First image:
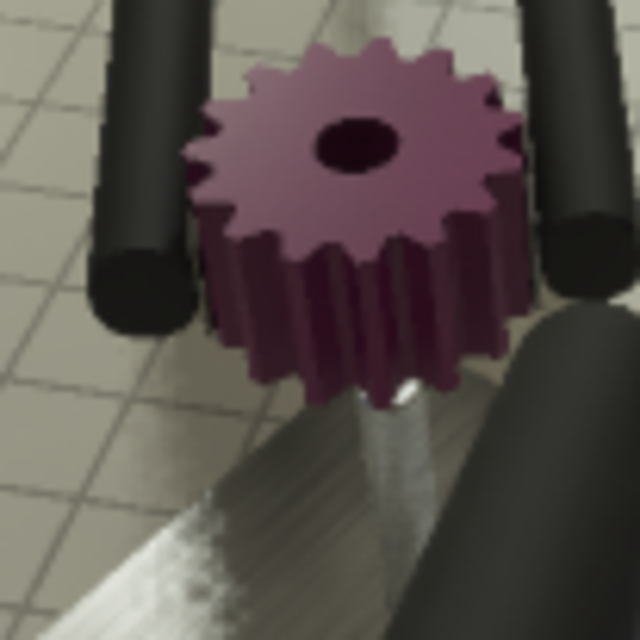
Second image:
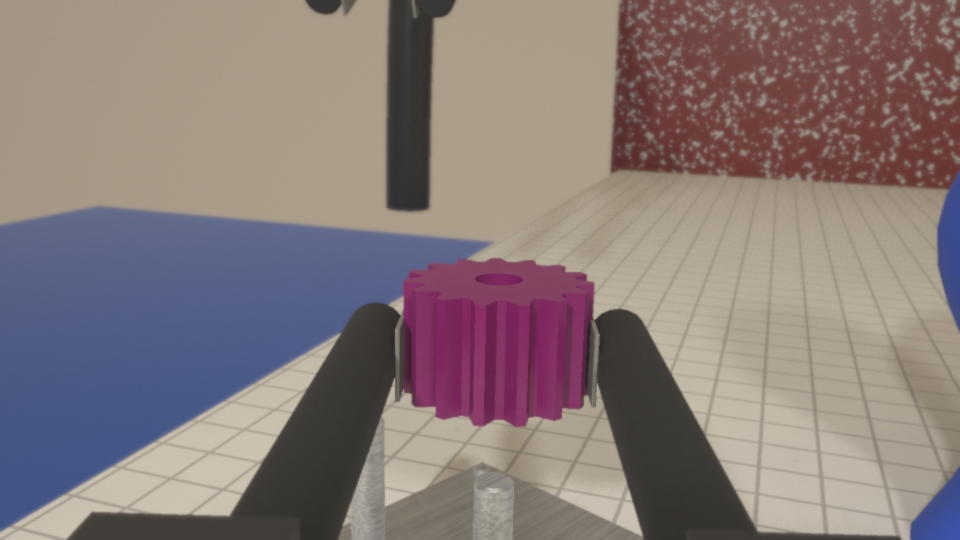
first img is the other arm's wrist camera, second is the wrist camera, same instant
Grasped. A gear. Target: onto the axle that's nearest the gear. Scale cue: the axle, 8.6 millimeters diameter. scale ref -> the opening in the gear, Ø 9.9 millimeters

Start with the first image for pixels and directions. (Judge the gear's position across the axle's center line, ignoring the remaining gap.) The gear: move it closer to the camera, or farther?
Farther

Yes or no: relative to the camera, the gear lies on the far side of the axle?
No

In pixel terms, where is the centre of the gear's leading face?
(375, 291)

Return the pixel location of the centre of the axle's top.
(388, 384)

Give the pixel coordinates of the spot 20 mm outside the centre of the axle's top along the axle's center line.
(374, 271)

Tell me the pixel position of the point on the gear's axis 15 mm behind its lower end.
(363, 200)

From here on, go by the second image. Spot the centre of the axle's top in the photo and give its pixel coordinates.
(494, 480)

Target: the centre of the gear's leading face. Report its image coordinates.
(496, 388)

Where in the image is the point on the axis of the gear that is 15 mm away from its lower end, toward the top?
(497, 320)

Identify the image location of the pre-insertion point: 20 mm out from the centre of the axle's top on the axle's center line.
(496, 391)

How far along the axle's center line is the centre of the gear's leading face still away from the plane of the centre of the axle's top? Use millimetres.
19.5 mm

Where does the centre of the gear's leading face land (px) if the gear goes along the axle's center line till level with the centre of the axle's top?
(494, 473)

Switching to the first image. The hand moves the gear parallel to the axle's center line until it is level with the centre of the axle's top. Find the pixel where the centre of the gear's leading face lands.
(389, 400)

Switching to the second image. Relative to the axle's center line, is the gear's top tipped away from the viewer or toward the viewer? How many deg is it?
0.0 degrees
